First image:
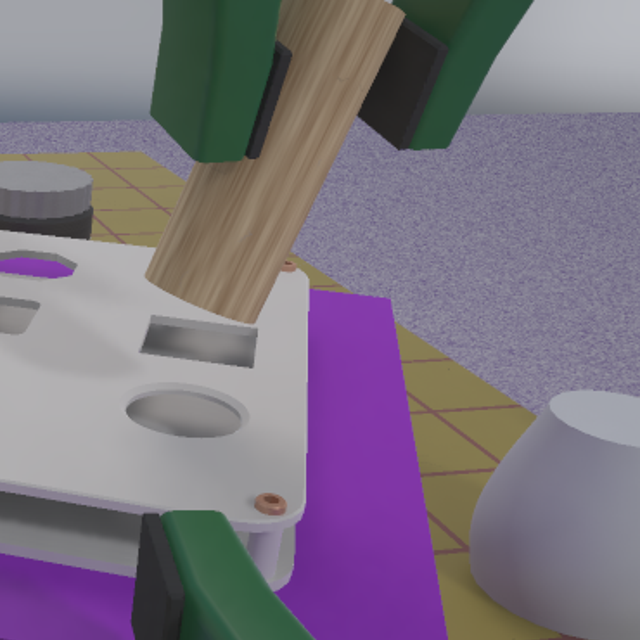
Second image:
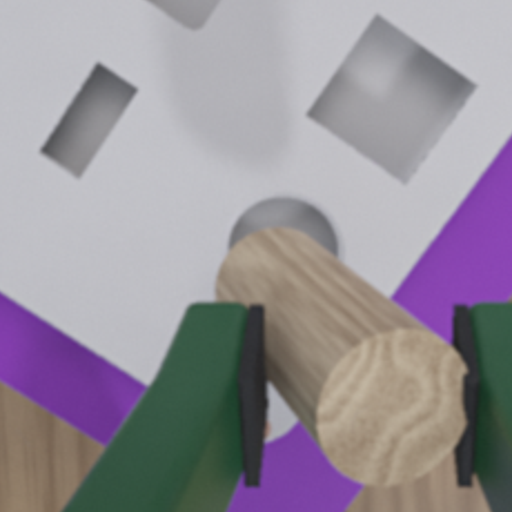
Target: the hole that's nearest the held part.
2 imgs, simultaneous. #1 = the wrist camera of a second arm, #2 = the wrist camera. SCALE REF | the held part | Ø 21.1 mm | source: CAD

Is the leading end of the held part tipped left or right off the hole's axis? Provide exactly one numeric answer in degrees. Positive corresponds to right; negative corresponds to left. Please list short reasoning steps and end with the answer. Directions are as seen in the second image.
Leading end at x=274, y=287
50 mm back along its center line: x=381, y=394
If it were straight, that would be at x=245, y=405
The difference has a component of 130.6 px right
At about 7.71 px/mm, that's 130.6 / 7.71 = 16.9 mm
Its rear end leans asin(16.9 / 50) = 20° that way, so its leading end points left
=> -20
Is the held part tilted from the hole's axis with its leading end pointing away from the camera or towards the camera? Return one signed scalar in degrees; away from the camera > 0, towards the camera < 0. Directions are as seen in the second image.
5
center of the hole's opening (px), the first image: x=183, y=408
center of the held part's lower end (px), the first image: x=199, y=298
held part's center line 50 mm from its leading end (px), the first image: x=329, y=22
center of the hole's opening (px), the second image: x=282, y=252
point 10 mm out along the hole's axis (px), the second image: x=279, y=267
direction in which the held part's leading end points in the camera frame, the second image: [-0.35, -0.22, 0.91]
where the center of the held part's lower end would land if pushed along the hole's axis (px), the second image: x=282, y=252
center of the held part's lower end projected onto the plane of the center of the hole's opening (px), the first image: x=184, y=408
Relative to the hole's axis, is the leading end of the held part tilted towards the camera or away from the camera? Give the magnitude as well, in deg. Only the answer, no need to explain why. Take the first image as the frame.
towards, 12°
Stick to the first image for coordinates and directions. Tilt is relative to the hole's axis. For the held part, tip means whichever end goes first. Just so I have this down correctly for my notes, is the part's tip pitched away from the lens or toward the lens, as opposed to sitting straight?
Toward
